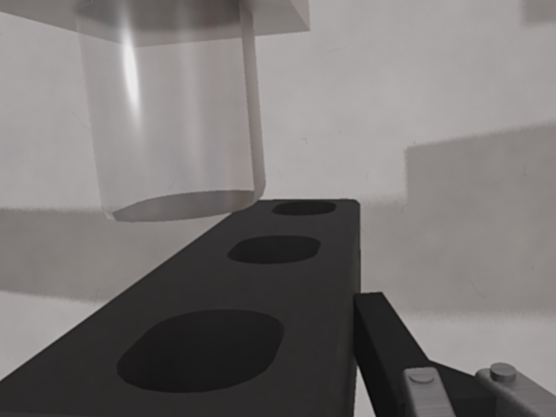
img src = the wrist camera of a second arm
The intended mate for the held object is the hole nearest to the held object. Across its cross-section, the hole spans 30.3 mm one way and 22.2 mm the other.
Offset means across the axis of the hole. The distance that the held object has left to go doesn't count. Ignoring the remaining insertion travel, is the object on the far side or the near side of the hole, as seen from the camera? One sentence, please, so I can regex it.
It is on the far side.
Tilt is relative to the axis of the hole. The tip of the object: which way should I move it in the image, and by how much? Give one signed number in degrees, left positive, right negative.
2°
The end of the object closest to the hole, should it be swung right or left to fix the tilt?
It should be swung left.
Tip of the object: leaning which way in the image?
Right
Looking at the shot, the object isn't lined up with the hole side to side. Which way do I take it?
Right
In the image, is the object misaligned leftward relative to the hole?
Yes
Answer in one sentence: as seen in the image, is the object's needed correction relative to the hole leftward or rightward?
Its needed correction is rightward.
